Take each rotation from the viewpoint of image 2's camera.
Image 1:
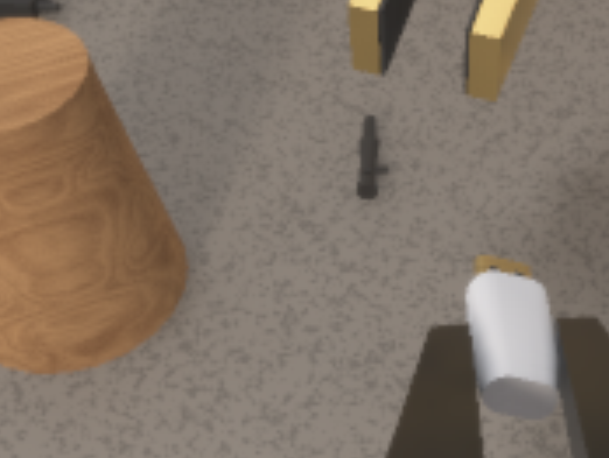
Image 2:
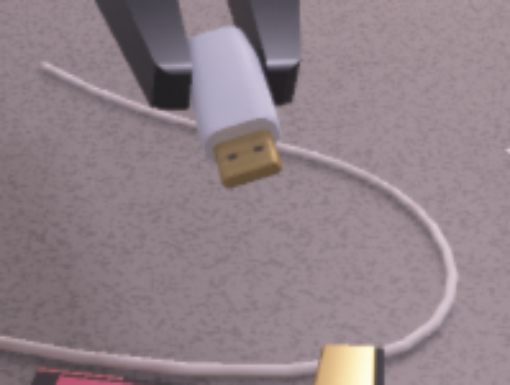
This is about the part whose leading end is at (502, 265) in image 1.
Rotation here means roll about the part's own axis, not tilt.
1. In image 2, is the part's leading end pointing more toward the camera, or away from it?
Toward

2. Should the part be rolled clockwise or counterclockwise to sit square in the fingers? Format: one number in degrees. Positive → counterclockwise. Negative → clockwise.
-19

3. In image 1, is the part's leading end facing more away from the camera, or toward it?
Away
